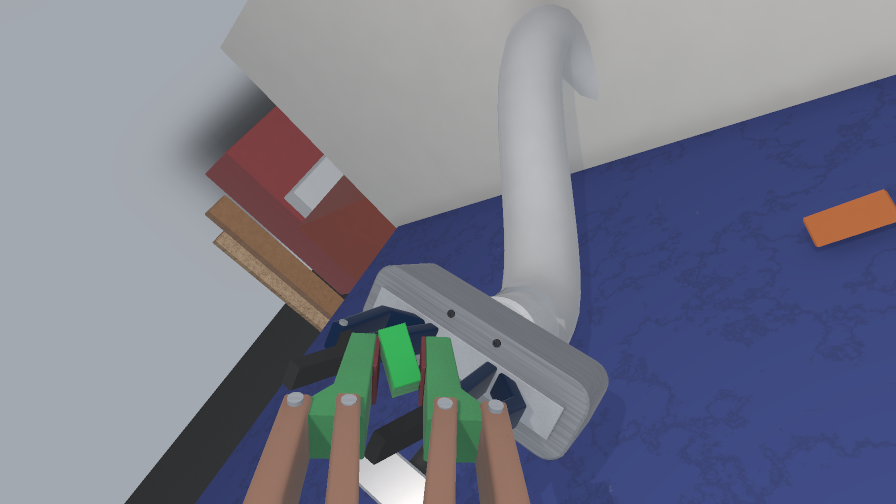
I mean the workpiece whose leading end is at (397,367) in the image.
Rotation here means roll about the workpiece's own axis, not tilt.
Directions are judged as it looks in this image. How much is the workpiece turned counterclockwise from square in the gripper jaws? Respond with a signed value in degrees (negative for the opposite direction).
20

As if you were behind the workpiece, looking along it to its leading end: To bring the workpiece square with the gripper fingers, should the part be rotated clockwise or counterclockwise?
Clockwise
